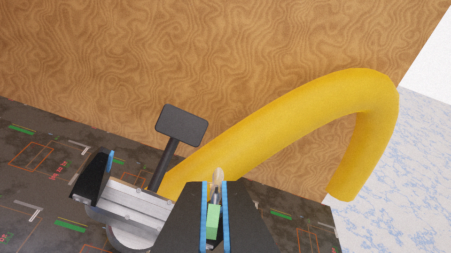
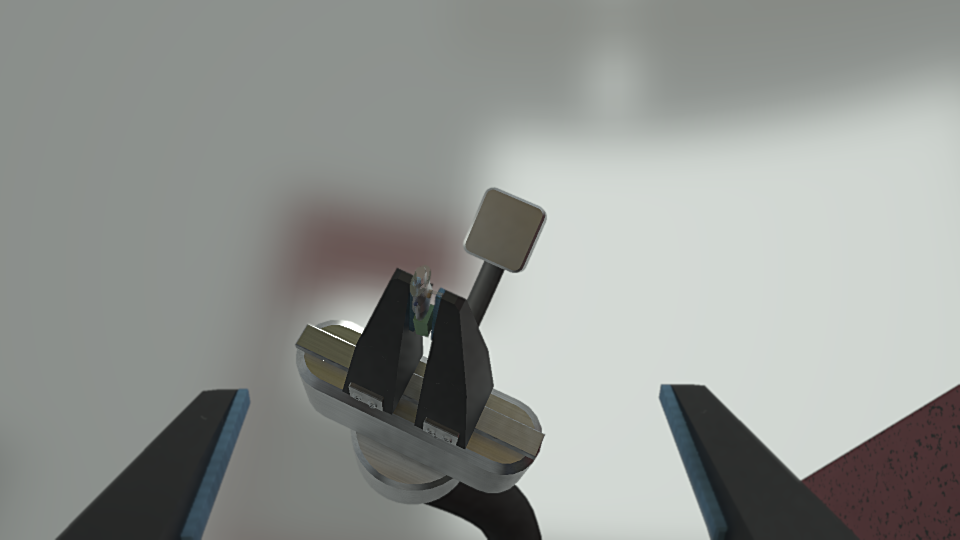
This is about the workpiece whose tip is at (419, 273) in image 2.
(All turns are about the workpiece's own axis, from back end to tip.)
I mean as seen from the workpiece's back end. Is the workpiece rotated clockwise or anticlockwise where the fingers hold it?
clockwise

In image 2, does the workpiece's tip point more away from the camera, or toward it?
toward

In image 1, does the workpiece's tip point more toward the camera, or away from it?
away
